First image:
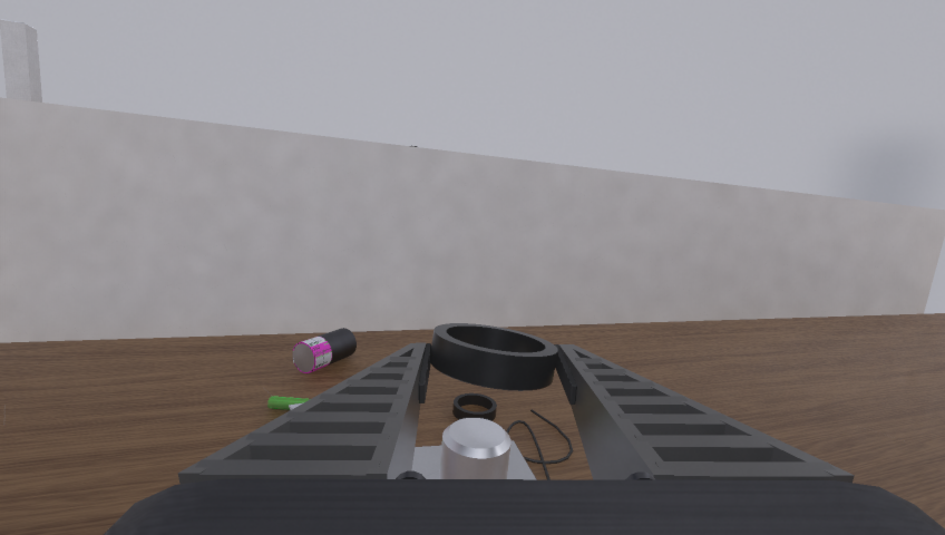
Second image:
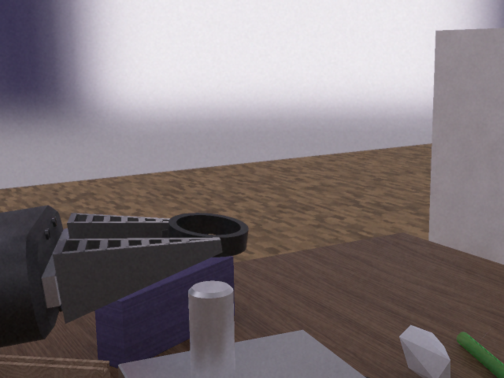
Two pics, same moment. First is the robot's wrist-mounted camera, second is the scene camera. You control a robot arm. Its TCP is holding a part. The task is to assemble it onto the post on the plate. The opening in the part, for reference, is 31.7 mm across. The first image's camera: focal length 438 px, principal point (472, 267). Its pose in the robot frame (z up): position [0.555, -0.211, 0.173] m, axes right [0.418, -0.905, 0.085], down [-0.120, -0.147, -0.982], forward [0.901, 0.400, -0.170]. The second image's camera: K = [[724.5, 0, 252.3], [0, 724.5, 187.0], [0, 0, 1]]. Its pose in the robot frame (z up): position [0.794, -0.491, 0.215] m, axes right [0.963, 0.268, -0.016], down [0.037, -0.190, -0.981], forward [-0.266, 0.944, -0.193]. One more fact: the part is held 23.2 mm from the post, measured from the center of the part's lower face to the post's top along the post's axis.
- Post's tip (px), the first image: (477, 432)
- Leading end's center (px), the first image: (490, 368)
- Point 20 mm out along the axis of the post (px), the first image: (482, 375)
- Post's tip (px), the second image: (210, 286)
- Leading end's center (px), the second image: (206, 243)
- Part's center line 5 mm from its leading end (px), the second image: (207, 234)
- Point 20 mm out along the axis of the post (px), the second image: (209, 248)
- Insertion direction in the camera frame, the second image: [0.02, 0.98, 0.19]
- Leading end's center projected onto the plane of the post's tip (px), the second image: (208, 288)
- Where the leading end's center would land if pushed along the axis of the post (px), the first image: (484, 435)
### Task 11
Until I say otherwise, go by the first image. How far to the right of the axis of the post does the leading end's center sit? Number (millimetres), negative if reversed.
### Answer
2
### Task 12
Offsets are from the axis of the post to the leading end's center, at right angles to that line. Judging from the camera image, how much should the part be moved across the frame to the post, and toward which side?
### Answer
2 mm toward the left
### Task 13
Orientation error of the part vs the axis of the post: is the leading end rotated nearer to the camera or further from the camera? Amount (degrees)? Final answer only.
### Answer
Nearer, 7 deg
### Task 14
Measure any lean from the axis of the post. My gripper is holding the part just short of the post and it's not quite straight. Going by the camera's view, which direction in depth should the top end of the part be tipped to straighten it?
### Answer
Toward the camera
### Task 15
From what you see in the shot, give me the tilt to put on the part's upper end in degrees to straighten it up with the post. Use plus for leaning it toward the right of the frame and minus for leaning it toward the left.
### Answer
-3°
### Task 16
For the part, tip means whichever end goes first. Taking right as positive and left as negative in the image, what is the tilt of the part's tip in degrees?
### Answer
-3°
